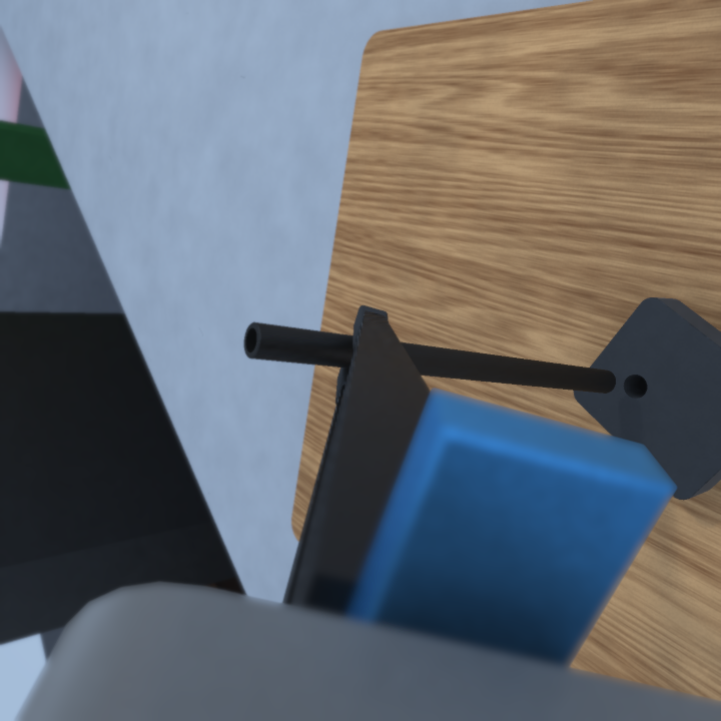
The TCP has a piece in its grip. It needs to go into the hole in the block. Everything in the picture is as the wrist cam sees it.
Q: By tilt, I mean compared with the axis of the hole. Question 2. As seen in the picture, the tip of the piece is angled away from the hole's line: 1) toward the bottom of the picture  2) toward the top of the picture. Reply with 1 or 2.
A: 1
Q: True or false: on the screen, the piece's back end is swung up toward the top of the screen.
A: True
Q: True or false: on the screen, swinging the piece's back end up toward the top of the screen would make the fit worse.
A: True
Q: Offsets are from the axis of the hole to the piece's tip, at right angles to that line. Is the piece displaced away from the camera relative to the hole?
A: Yes
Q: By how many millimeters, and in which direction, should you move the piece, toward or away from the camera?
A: 3.4 mm toward the camera
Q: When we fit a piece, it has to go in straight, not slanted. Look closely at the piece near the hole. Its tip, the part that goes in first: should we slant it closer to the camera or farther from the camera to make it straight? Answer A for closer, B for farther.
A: B
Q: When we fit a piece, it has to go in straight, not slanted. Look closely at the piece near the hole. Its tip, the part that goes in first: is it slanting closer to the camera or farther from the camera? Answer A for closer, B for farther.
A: A
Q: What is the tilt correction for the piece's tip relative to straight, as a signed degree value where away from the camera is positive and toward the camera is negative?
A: +3°
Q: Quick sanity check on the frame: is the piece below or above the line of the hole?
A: Above
